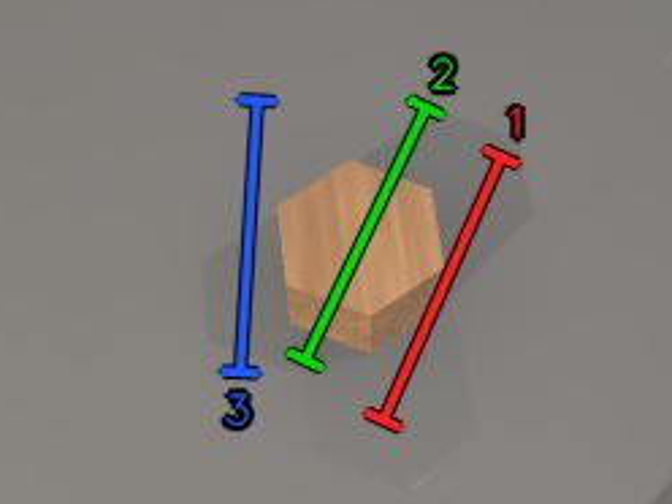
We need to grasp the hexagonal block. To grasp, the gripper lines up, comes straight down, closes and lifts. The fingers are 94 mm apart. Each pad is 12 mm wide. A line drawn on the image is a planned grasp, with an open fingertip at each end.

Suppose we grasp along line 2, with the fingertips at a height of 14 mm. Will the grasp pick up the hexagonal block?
Yes.
